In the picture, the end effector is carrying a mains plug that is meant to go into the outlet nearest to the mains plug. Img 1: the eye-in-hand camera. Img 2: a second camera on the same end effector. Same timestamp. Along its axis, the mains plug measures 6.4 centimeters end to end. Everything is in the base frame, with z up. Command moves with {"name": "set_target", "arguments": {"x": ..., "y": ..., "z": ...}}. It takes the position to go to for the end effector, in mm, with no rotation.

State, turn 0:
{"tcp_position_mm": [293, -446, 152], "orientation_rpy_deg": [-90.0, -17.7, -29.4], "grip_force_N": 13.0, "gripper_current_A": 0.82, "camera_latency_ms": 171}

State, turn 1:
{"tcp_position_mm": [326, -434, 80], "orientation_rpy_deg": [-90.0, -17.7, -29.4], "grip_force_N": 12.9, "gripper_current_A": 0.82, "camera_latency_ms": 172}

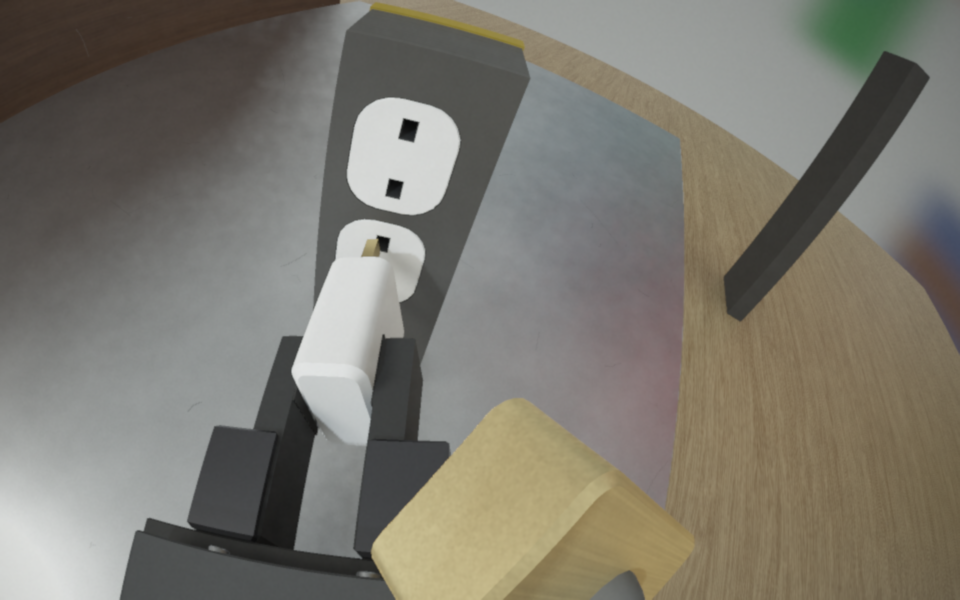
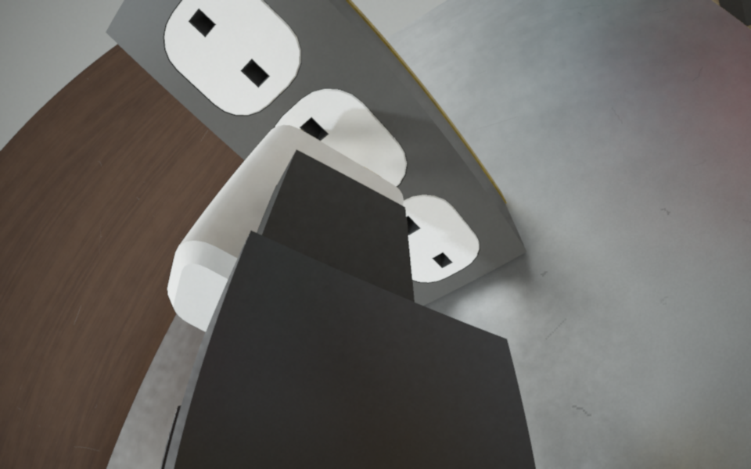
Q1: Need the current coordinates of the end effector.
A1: [326, -434, 80]
